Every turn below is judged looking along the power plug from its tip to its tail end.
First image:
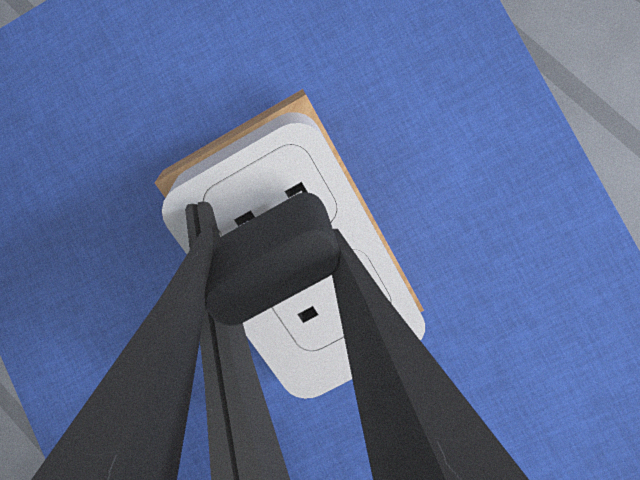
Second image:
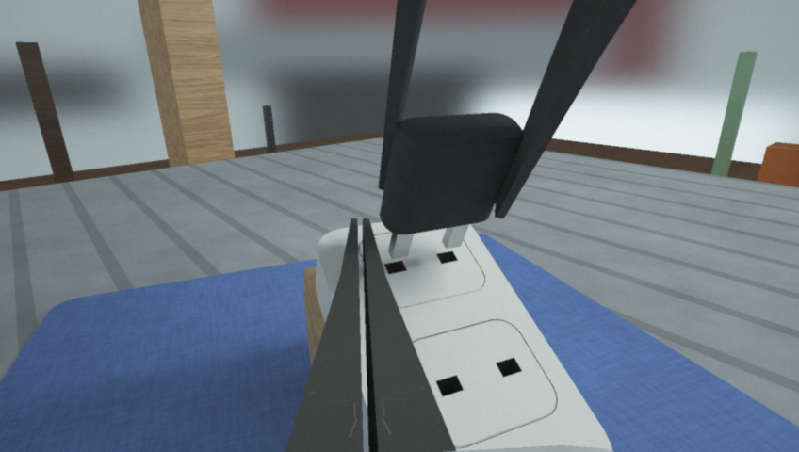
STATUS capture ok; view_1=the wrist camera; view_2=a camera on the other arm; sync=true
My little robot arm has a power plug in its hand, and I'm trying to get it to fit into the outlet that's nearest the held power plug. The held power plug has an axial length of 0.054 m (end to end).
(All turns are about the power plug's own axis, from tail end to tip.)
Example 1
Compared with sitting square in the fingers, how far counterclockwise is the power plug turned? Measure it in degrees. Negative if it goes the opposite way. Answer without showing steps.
-31
